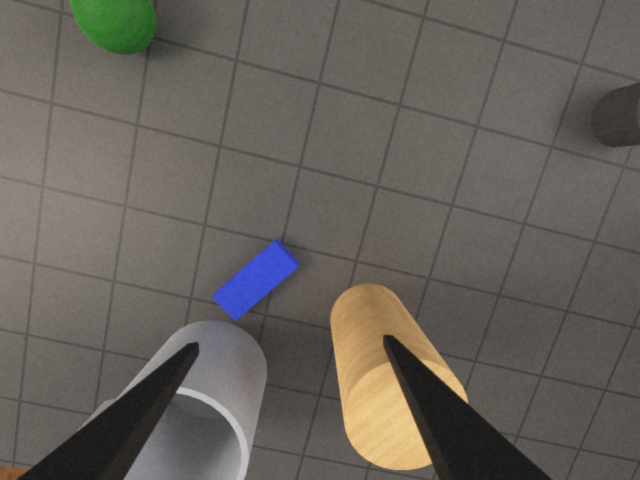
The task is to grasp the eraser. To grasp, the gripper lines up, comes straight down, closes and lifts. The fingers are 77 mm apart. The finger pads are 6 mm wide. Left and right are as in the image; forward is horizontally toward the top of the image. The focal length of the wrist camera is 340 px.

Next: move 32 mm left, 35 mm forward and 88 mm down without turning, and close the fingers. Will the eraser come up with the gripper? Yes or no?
No

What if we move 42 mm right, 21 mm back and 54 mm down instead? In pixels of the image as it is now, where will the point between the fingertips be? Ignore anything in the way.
(368, 332)

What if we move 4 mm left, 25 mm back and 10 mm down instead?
(285, 383)
